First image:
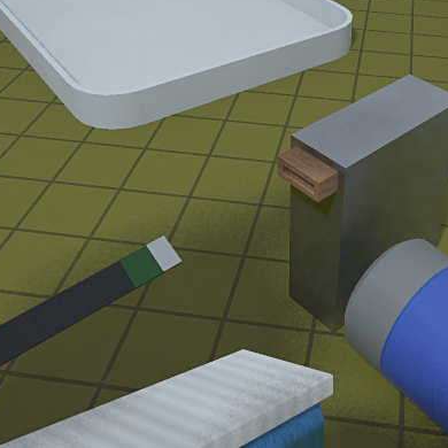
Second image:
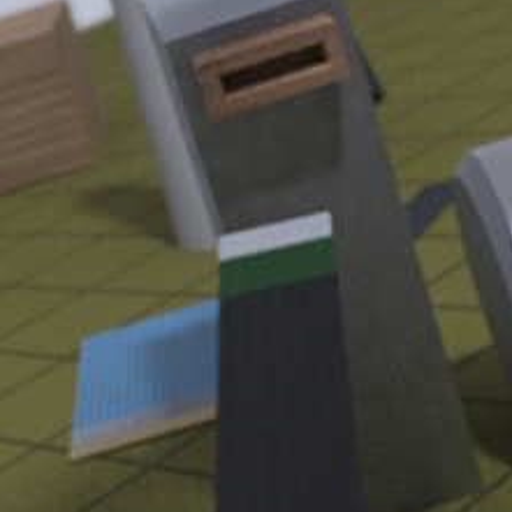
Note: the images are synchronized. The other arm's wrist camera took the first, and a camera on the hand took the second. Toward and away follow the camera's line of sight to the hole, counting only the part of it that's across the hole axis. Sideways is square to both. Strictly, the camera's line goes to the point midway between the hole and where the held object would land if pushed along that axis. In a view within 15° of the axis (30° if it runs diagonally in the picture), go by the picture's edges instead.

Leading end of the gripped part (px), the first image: (173, 248)
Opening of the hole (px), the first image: (297, 178)
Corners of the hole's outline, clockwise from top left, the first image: (282, 165), (313, 185), (312, 192), (282, 172)
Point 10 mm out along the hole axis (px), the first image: (262, 198)
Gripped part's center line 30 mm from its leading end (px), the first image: (27, 330)
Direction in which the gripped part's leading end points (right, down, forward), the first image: [0.81, -0.43, 0.40]
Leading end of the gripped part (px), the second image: (274, 227)
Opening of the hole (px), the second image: (274, 70)
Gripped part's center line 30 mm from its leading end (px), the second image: (284, 446)
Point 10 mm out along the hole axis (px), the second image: (290, 87)
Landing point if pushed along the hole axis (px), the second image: (232, 152)
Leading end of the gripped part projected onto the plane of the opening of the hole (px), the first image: (279, 188)

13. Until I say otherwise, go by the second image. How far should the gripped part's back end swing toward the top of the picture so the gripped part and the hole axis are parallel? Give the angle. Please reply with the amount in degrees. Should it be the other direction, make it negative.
12

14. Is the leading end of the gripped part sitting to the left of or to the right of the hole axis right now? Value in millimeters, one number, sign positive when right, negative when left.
-3.7

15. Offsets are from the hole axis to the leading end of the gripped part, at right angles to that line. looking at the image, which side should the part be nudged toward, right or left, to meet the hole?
right

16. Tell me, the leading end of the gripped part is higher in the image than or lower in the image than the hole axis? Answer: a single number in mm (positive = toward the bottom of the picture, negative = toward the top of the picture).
7.6

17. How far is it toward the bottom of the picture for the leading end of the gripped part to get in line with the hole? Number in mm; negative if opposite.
-7.6

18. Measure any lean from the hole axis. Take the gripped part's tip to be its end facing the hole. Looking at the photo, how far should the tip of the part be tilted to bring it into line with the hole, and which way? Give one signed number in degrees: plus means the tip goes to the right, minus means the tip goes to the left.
-6°

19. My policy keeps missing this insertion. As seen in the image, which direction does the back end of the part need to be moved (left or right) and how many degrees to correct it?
Right, 6 degrees
